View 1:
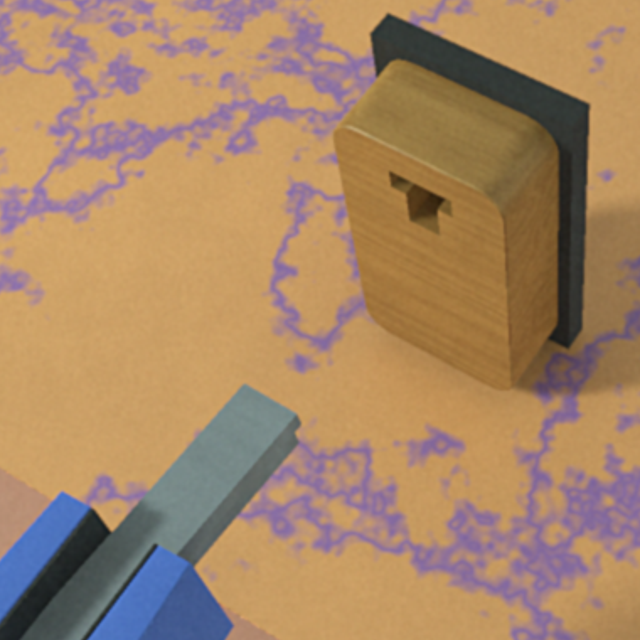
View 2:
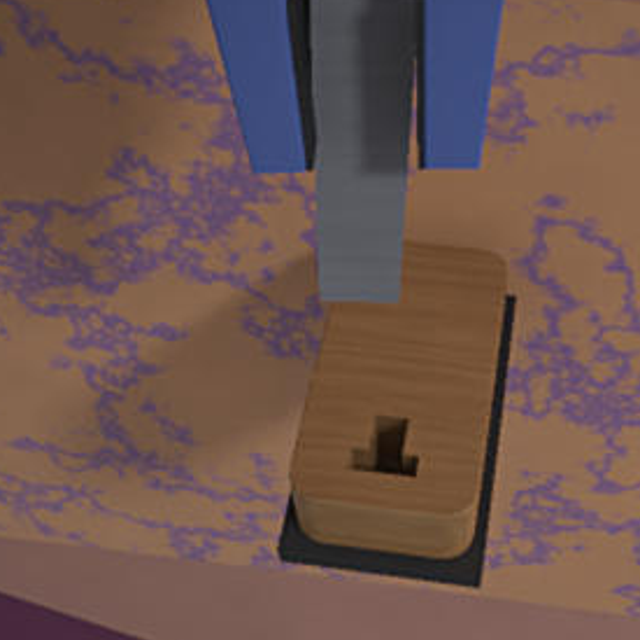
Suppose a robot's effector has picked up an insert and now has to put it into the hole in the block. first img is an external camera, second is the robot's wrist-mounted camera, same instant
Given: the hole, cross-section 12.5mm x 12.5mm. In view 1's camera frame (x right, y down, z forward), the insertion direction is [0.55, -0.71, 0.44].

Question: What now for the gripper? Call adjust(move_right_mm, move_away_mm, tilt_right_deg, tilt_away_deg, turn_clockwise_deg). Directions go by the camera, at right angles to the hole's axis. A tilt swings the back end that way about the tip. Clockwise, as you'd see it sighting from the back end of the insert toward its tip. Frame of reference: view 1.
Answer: adjust(-2.7, 1.1, 3, -1, 8)
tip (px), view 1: (279, 417)
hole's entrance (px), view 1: (422, 207)
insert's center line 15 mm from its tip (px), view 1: (216, 490)
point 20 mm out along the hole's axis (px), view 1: (354, 293)
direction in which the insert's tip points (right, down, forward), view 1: [0.59, -0.69, 0.42]
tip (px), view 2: (360, 272)
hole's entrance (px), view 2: (386, 444)
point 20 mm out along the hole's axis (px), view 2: (384, 378)
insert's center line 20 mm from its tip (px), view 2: (362, 168)
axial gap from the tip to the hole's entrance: 45 mm
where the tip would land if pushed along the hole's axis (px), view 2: (371, 441)
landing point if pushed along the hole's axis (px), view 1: (436, 215)
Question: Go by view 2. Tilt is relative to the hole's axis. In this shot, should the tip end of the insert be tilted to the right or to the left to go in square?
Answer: It should be tilted to the right.
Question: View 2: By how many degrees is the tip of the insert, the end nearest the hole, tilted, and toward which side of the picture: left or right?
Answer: 3° to the left
